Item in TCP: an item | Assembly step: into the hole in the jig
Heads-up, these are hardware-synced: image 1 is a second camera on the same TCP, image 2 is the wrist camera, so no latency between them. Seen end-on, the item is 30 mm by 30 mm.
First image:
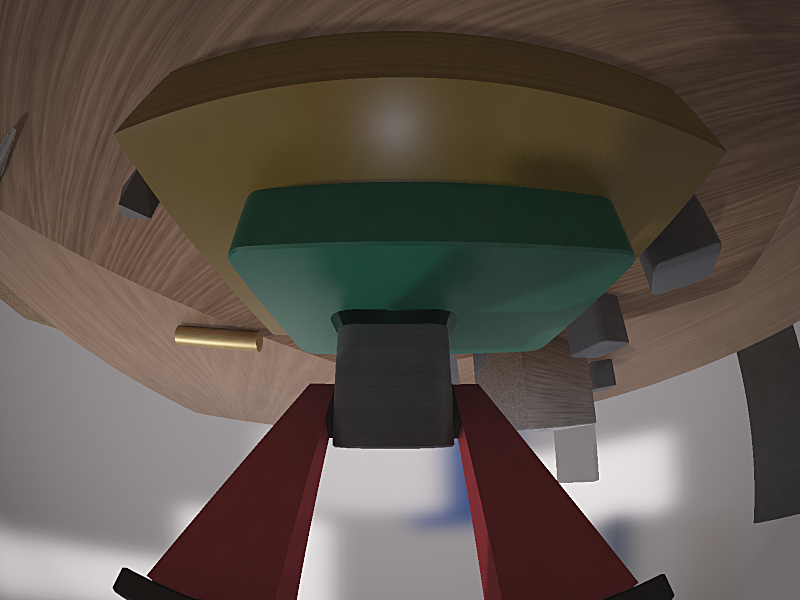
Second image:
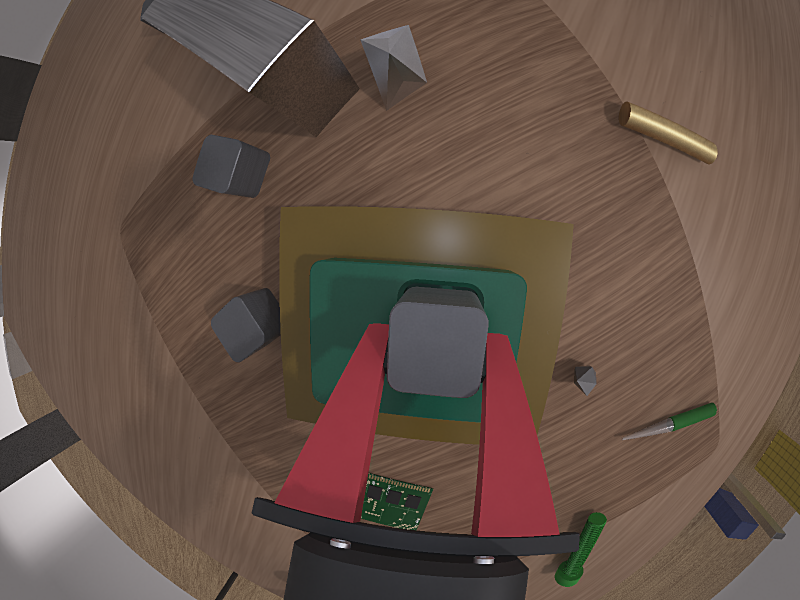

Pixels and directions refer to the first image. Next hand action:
It's lined up and straight, so push it straight in.
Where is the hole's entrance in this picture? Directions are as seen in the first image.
(394, 333)
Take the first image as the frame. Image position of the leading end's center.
(393, 341)
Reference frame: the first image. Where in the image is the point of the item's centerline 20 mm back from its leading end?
(393, 408)
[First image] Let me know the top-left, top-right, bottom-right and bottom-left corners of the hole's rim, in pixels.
(334, 312), (453, 312), (439, 348), (350, 349)
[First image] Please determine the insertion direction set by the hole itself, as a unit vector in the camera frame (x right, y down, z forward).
[0.00, -0.90, 0.45]
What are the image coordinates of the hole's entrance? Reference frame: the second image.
(438, 323)
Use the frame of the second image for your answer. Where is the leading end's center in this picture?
(439, 325)
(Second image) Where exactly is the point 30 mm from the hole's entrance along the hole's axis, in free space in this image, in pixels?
(436, 348)
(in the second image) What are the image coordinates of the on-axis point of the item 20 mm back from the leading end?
(437, 341)
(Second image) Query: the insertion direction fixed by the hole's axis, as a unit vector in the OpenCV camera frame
[0.14, -0.19, 0.97]
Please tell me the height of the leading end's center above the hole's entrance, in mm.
2.5
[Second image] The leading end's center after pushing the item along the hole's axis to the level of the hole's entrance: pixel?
(439, 323)
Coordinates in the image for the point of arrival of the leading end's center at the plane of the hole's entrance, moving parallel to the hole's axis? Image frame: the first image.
(393, 333)
